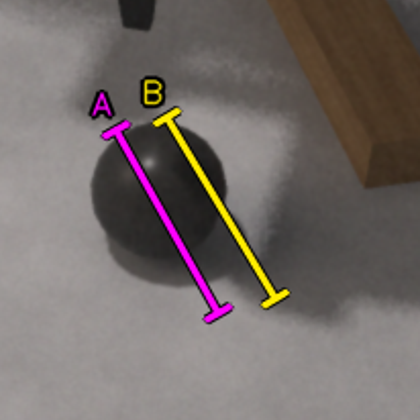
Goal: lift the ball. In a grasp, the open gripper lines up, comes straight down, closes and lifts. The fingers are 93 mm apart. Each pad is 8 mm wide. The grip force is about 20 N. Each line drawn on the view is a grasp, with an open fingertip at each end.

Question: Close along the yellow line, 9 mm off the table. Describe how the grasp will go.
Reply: A finger catches its edge, and pushes it aside.
